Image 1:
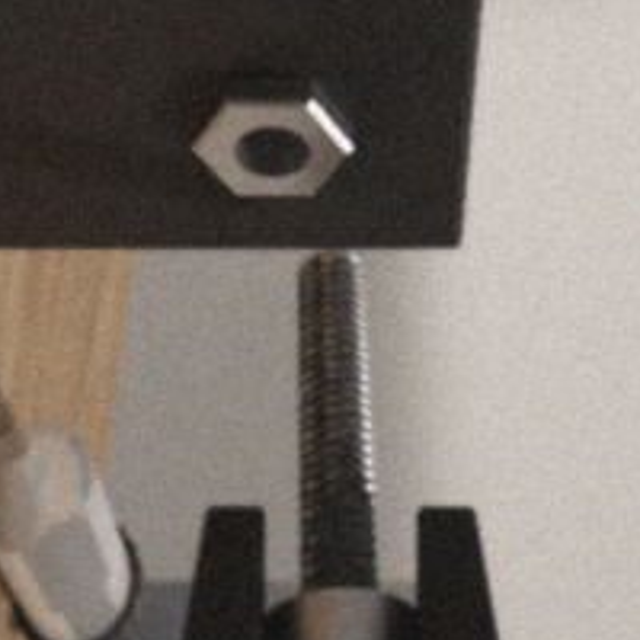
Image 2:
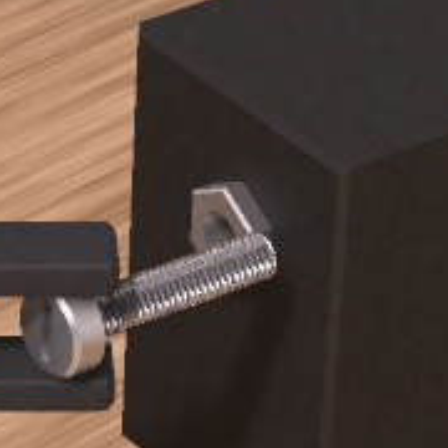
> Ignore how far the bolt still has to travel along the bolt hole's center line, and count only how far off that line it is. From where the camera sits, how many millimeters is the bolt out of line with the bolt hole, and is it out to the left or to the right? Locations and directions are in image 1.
5.4 mm, to the right
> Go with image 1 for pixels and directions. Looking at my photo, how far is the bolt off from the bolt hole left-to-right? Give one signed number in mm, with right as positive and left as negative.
+5.4 mm
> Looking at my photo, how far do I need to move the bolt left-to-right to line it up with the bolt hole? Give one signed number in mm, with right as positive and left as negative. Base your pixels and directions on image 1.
-5.4 mm
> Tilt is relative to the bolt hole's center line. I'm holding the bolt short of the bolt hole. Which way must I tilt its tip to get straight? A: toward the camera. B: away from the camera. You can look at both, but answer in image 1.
B
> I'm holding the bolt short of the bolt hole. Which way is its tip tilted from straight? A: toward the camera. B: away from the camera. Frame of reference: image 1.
A
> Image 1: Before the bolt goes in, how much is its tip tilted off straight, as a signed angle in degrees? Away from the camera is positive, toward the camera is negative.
-2°
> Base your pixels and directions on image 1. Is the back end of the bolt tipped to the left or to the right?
right
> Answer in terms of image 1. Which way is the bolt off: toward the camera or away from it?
Away from the camera, 11.6 mm.
